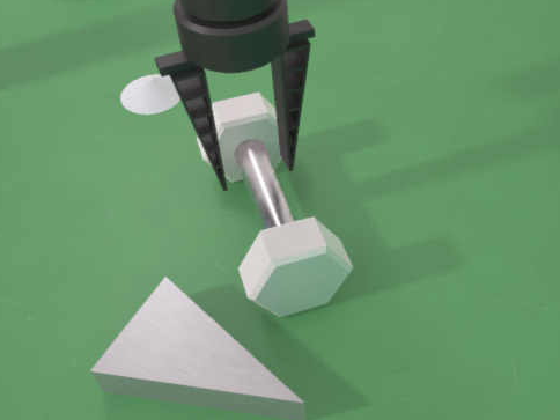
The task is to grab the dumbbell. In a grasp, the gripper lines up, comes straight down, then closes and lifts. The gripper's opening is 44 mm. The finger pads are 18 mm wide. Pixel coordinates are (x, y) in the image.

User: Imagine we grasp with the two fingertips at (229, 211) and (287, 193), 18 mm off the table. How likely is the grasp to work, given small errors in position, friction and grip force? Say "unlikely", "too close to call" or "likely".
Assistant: likely
